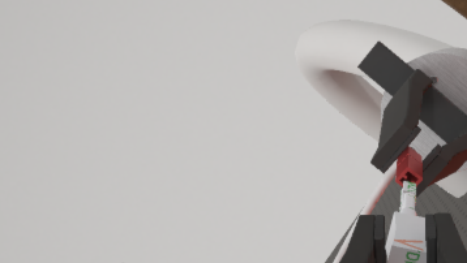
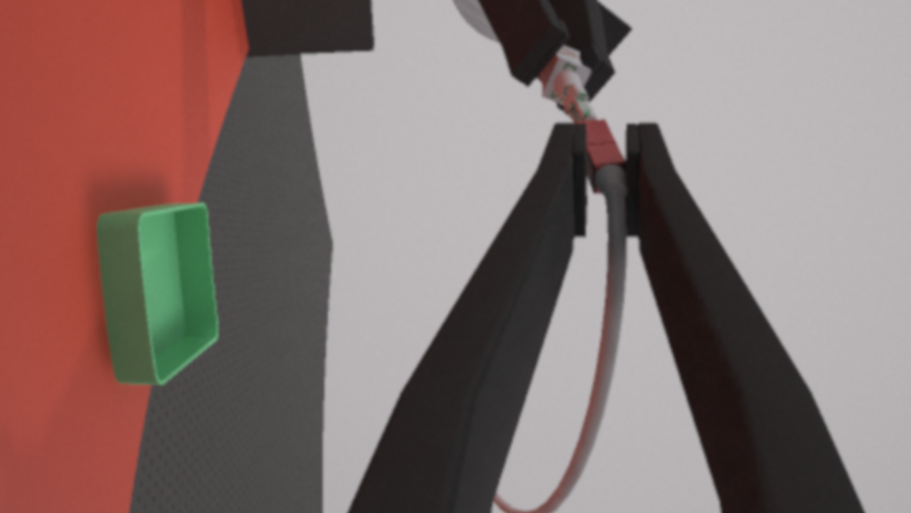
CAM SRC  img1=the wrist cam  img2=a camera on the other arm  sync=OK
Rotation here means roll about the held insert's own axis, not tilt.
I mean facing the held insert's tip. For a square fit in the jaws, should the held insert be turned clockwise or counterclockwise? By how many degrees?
14° clockwise
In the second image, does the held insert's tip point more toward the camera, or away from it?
Toward
